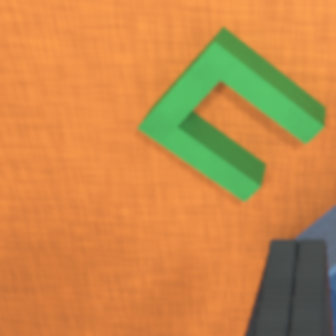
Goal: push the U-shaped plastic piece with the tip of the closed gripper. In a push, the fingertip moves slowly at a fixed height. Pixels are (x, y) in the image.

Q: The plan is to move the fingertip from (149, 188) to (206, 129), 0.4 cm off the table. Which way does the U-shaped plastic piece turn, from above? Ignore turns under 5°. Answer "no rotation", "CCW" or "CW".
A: no rotation
